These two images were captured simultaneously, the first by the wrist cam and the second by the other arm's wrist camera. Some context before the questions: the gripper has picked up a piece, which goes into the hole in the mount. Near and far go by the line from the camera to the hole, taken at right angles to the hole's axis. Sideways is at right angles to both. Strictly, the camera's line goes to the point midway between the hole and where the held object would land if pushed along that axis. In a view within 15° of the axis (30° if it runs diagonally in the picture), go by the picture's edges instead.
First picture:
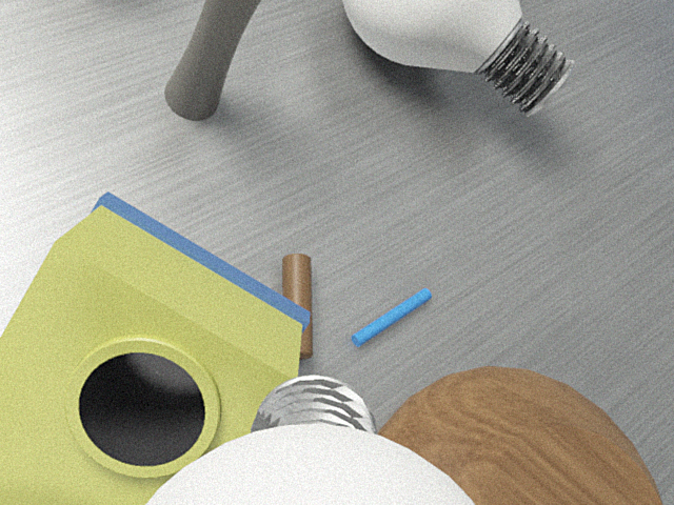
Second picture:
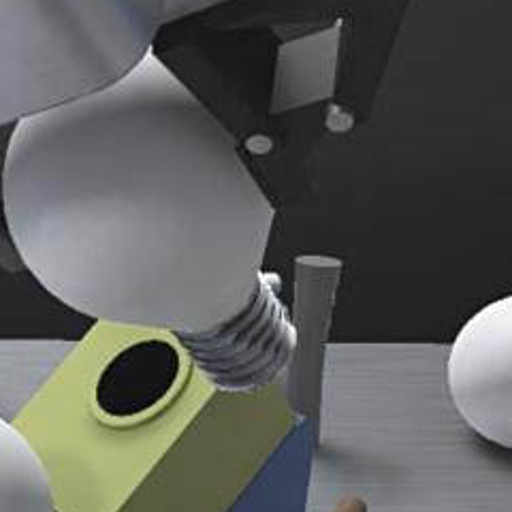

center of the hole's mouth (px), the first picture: (142, 410)
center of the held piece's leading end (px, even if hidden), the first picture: (314, 428)
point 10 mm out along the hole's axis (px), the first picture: (130, 434)
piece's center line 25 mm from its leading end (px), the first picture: (312, 497)
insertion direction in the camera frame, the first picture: [-0.02, -0.28, 0.96]
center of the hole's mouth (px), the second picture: (136, 377)
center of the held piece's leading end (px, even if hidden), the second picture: (250, 354)
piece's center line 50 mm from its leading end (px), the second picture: (159, 220)
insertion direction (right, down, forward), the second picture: [0.53, 0.59, 0.62]
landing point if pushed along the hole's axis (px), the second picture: (256, 363)
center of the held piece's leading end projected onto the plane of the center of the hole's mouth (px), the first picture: (314, 419)
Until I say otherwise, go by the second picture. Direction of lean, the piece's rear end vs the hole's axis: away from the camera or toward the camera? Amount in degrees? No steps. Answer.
toward, 1 deg
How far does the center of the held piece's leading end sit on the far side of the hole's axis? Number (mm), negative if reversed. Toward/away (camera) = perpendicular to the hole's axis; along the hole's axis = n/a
-24
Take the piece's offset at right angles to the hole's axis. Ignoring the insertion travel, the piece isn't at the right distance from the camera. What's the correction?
Move it farther from the camera.
